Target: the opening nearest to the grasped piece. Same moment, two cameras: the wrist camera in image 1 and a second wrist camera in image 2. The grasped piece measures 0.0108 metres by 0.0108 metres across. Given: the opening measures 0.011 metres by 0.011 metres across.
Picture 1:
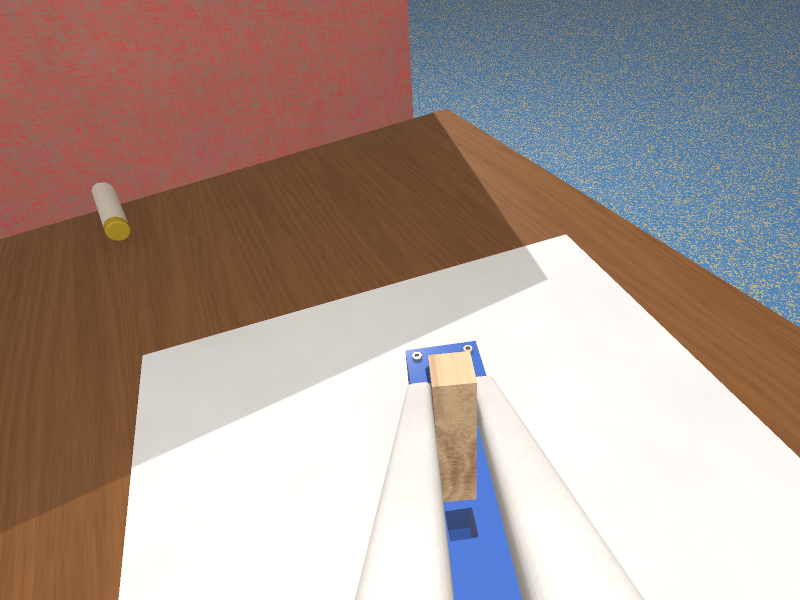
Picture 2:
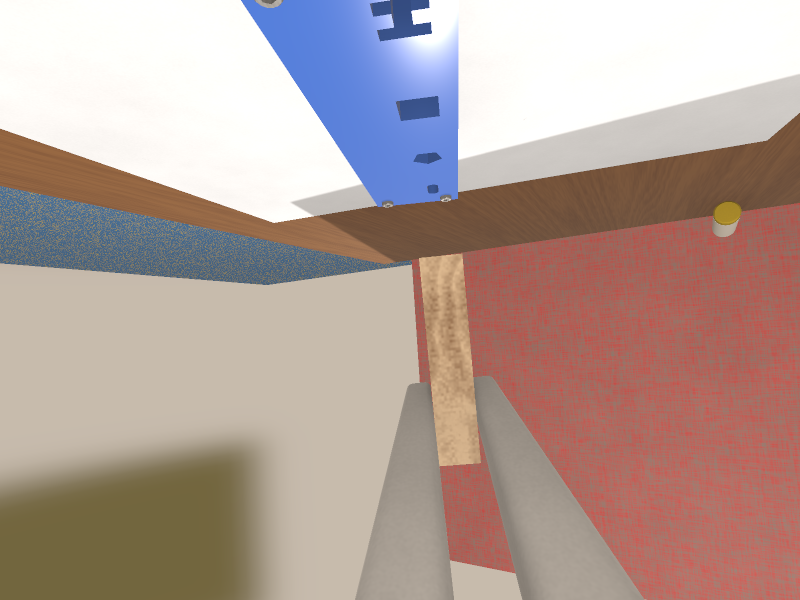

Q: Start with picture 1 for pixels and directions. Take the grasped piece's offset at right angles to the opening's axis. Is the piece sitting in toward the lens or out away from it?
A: in
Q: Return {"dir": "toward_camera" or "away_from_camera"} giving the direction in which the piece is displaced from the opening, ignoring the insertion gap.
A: {"dir": "toward_camera"}
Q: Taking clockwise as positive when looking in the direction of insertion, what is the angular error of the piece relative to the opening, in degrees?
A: 4°
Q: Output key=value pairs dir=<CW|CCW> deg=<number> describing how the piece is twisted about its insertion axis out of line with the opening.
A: dir=CW deg=4
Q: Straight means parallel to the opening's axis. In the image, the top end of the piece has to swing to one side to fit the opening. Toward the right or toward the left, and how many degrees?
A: Toward the right, 3°
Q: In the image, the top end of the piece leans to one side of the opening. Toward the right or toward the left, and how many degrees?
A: Toward the left, 3°
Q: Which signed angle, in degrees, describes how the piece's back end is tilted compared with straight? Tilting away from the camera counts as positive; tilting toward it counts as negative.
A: +7°
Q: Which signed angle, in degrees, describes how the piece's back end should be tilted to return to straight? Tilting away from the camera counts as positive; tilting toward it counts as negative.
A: -7°
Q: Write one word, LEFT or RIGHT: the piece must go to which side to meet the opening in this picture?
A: RIGHT
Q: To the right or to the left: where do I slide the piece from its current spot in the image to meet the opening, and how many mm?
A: To the right, 3 mm
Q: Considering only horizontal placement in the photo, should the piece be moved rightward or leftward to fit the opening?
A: It should be moved rightward.
